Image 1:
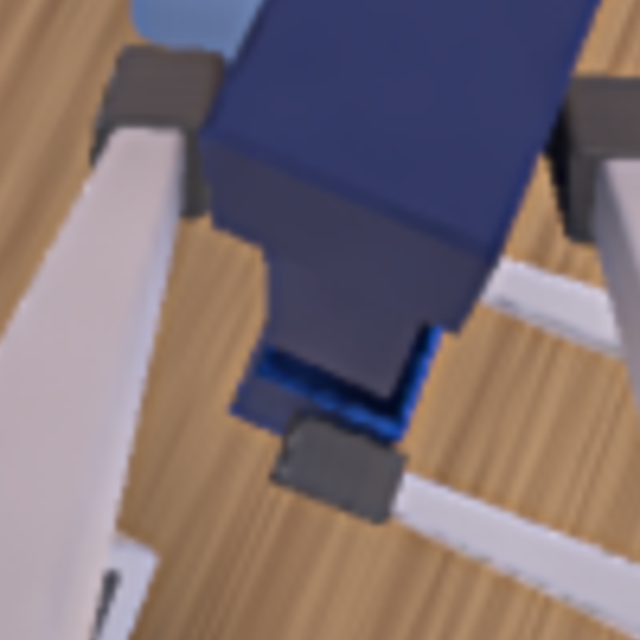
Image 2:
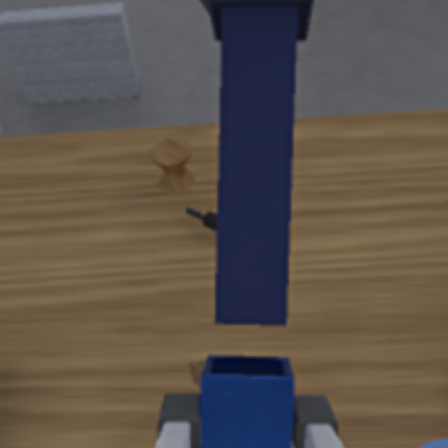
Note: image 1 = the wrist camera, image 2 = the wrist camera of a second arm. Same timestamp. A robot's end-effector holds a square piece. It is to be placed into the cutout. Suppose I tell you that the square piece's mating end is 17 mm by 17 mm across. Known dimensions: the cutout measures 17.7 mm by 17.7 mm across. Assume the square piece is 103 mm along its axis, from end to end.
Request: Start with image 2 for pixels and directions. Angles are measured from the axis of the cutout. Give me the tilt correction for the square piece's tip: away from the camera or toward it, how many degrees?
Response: Away from the camera, 6°
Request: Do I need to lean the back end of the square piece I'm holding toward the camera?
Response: Yes.
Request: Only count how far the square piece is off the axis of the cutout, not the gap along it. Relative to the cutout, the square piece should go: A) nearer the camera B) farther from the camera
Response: A
